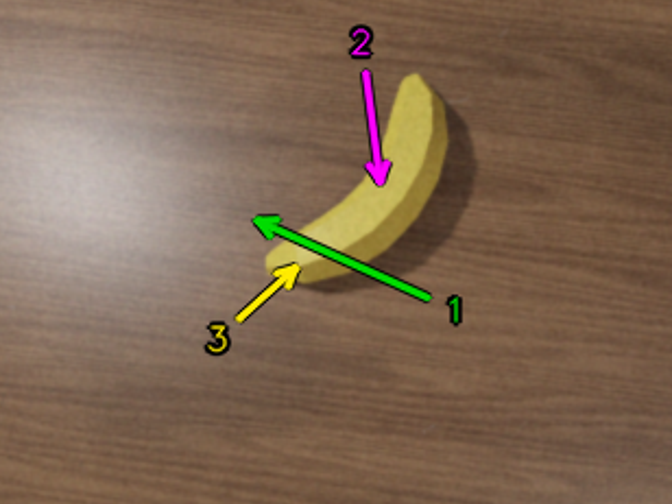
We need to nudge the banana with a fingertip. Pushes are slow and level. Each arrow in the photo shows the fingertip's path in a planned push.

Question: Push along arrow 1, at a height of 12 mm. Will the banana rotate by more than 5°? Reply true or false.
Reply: true
